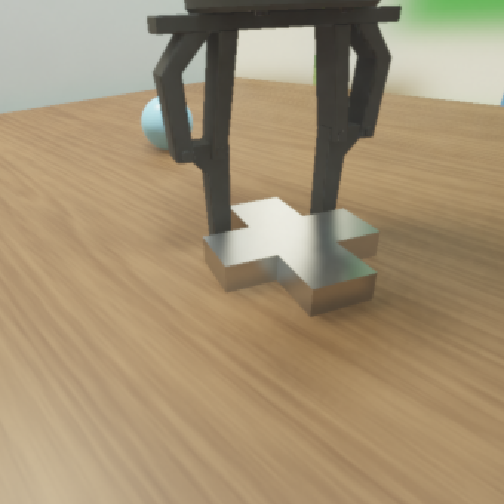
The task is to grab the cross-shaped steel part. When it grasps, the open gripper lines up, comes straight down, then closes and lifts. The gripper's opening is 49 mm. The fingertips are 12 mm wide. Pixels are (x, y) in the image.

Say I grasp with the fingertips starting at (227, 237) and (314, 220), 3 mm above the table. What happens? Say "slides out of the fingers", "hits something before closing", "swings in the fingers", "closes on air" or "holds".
holds
